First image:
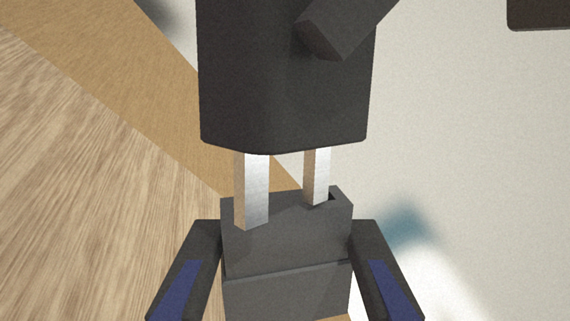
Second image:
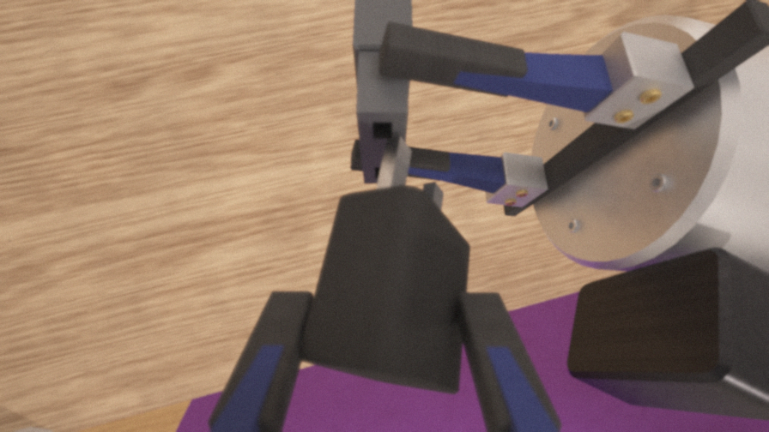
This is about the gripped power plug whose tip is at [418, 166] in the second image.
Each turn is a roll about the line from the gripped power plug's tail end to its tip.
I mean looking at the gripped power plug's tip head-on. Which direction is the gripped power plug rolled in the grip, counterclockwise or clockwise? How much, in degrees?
30.7° clockwise
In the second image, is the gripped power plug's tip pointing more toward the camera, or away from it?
away
